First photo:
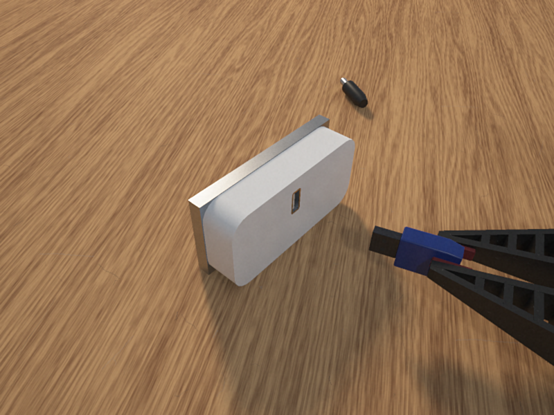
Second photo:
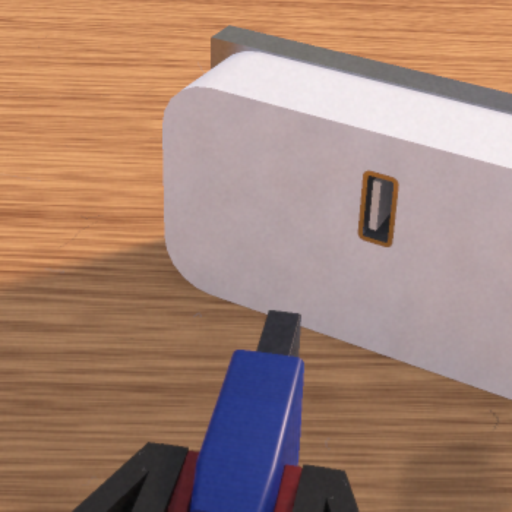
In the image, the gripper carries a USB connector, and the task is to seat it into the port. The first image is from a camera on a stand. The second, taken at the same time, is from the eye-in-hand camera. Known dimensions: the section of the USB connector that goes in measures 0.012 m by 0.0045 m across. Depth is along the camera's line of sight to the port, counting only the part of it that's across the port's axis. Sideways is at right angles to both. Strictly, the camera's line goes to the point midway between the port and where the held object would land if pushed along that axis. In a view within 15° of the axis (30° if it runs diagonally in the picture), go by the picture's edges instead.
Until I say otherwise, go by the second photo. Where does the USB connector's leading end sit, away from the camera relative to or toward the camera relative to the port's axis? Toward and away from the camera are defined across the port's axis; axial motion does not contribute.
toward
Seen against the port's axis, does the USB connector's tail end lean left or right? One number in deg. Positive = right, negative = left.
15
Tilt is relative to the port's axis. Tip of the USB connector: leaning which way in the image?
Left
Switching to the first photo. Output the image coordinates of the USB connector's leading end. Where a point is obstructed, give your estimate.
(371, 237)
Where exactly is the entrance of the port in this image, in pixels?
(295, 201)
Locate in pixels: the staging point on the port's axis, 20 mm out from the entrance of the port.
(329, 220)
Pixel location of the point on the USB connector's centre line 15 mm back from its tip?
(405, 248)
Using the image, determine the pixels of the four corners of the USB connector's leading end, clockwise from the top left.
(375, 225), (371, 243), (368, 250), (372, 231)
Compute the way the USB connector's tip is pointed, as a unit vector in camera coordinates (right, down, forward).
[-0.92, -0.28, 0.29]
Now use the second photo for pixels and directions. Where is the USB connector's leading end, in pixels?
(283, 345)
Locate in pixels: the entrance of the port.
(377, 209)
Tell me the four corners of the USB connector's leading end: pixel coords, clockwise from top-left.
(268, 308), (301, 312), (298, 381), (266, 377)
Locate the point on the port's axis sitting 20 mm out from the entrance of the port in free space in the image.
(328, 269)
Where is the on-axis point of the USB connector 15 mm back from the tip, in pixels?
(263, 421)
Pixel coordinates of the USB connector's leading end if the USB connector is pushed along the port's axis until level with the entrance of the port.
(393, 208)
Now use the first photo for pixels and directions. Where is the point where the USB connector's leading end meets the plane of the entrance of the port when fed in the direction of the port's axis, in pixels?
(299, 196)
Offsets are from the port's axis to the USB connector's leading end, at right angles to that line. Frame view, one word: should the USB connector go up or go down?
down
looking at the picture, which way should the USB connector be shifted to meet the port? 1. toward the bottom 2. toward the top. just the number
1
